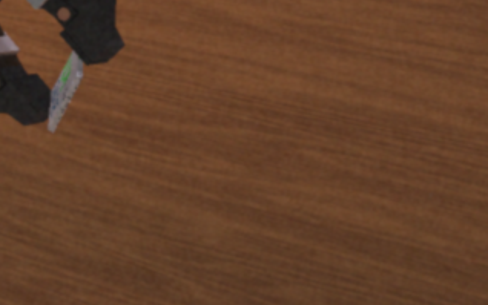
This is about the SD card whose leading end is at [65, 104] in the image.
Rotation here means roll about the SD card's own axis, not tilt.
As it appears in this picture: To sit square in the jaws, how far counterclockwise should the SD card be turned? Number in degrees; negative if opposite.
-18
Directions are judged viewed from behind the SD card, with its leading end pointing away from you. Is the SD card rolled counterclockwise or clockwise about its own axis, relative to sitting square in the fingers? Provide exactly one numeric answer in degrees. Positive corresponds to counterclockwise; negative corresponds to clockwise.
-18
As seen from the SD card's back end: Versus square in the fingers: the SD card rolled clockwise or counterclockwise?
clockwise
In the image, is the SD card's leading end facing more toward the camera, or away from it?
toward
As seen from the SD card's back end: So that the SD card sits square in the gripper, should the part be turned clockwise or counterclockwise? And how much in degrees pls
counterclockwise, 18°
